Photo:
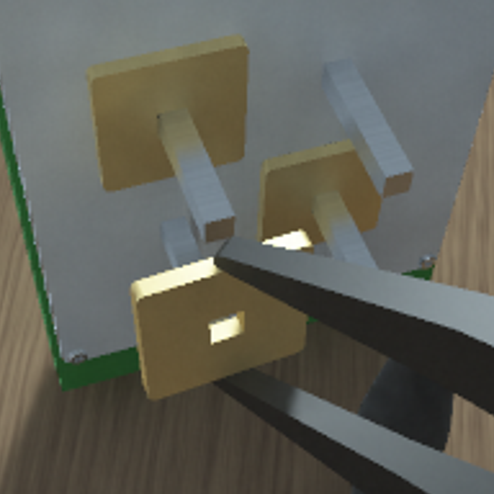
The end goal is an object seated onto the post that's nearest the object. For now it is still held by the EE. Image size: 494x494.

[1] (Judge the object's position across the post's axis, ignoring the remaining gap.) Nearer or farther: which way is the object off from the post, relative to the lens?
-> Nearer

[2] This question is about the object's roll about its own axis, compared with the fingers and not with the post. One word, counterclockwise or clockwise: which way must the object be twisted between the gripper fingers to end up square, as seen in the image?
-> clockwise

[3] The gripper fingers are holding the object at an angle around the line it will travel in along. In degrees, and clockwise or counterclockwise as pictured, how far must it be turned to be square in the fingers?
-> 3 degrees, clockwise

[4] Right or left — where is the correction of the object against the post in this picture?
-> Right

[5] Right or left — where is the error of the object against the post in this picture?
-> Left

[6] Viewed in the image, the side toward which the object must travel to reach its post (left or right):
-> Right

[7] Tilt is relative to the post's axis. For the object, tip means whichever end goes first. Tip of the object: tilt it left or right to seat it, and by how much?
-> Right by 3°
